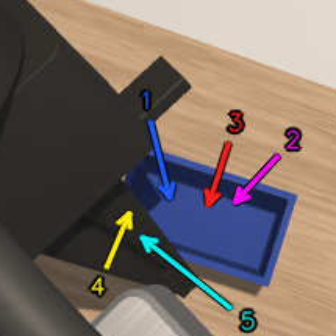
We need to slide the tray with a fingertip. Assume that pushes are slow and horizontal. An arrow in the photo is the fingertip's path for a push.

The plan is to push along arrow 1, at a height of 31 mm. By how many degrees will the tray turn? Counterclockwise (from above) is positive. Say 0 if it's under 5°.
26
